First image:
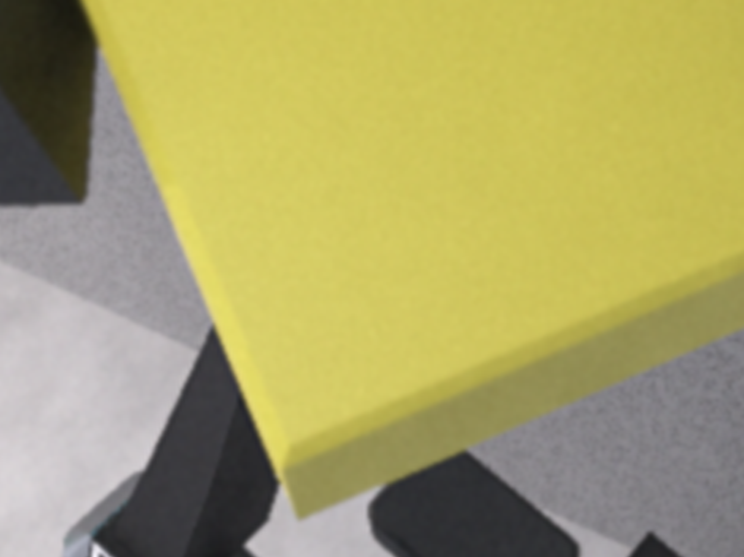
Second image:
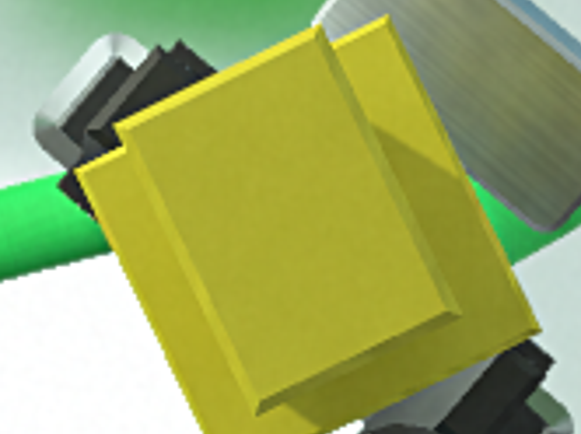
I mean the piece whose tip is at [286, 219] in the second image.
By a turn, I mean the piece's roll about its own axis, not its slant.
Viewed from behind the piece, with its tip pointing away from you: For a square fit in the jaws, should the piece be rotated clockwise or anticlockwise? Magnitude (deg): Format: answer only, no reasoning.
clockwise, 24°

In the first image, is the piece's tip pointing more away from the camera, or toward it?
away
